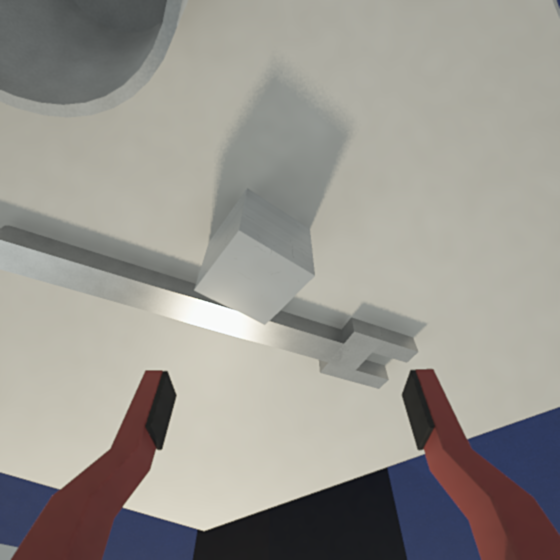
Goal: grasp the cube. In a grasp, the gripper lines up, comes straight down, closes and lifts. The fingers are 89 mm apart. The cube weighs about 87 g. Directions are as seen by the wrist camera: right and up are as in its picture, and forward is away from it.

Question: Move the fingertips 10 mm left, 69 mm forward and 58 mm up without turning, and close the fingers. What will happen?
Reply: It's held firmly, and lifts cleanly.

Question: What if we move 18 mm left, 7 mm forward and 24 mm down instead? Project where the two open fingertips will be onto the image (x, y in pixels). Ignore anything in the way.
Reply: (133, 435) and (353, 435)

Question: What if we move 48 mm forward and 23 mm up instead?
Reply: (201, 311) and (372, 310)

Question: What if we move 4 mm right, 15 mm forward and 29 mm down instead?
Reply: (192, 439) and (401, 439)

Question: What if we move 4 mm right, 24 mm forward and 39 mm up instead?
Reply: (198, 282) and (394, 280)
